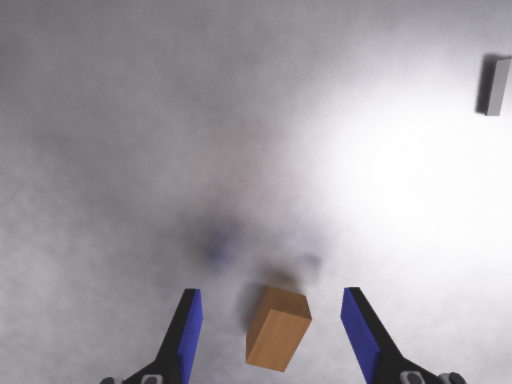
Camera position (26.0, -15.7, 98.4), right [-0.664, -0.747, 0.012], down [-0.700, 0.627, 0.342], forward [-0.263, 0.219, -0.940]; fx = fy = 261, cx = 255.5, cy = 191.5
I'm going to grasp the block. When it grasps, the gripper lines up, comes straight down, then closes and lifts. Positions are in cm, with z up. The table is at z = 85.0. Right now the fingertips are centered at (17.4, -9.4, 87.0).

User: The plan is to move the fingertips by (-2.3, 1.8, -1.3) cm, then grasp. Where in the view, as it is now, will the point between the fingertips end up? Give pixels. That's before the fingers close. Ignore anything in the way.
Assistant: (272, 324)

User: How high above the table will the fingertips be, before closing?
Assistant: 0.7 cm

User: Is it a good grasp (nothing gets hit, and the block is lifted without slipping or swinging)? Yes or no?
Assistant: Yes
